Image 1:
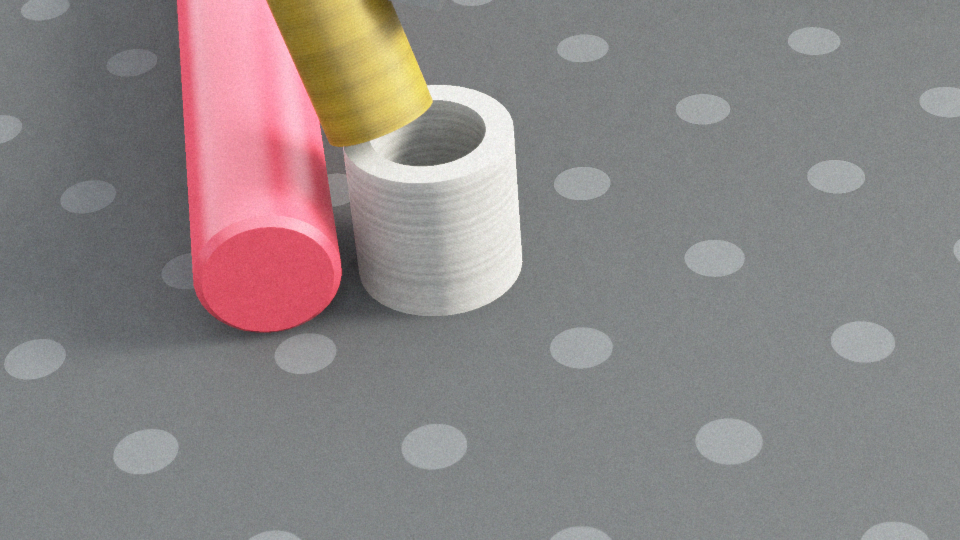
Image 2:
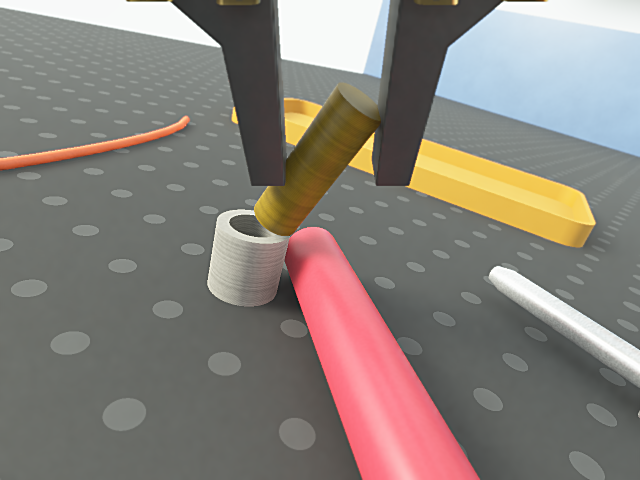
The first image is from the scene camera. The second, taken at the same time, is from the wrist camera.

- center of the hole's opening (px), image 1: (427, 132)
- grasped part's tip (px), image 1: (380, 120)
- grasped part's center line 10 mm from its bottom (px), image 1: (345, 38)
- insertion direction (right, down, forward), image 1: [0.06, 0.78, 0.62]
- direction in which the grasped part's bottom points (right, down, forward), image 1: [0.37, 0.86, 0.35]
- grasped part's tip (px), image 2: (275, 217)
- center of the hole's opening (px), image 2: (254, 225)
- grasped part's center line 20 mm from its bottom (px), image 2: (316, 161)
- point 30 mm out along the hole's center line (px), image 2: (277, 109)
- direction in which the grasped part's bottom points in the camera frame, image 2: [-0.54, 0.64, 0.55]
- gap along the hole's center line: 2.7 mm
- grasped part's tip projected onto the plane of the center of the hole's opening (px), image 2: (273, 226)
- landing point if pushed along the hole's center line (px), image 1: (382, 140)
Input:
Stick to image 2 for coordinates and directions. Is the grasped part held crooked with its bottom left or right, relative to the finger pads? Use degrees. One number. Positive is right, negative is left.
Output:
-33
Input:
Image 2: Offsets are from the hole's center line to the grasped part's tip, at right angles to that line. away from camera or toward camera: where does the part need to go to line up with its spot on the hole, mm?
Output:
toward camera, 1.5 mm
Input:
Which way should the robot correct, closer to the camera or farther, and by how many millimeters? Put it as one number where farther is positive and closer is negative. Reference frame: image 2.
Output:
-1.5 mm
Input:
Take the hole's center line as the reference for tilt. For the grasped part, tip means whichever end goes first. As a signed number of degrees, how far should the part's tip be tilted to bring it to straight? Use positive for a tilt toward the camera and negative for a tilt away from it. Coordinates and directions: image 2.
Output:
+14°
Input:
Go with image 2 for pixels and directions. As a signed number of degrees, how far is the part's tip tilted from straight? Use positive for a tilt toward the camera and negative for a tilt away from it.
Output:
-14°
